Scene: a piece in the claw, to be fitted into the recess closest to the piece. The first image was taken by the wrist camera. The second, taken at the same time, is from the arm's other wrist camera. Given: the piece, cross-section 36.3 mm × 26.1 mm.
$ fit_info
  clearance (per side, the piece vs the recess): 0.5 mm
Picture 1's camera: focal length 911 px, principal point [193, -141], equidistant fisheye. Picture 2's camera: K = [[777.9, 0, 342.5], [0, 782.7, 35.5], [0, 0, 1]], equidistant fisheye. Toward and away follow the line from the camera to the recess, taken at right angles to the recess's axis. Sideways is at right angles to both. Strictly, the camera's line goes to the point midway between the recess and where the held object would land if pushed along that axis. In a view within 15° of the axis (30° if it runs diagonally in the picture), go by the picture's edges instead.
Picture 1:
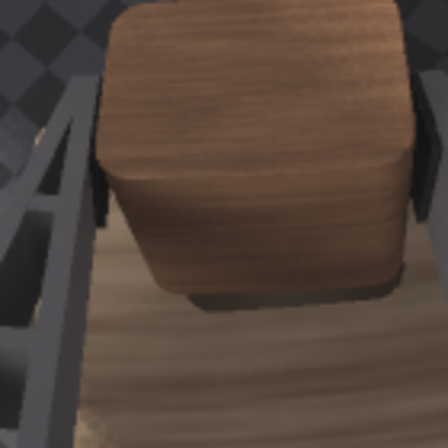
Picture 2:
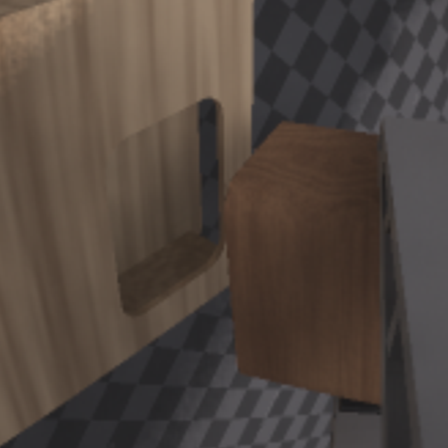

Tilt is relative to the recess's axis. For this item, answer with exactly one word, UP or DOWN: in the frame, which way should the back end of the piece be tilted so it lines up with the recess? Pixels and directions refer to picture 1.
DOWN

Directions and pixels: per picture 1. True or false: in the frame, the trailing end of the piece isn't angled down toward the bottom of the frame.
True

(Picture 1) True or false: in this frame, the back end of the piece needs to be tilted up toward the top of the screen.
False

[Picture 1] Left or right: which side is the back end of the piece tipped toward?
Left

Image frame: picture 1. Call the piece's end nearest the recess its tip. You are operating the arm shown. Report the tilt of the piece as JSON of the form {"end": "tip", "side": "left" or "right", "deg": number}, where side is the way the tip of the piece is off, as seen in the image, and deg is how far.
{"end": "tip", "side": "right", "deg": 5}

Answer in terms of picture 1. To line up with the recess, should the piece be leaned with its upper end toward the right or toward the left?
Its upper end should be leaned toward the right.

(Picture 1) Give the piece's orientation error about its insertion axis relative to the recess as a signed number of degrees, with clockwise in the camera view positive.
3°

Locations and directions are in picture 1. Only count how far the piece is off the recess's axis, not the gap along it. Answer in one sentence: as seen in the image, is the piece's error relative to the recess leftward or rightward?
Its error is leftward.
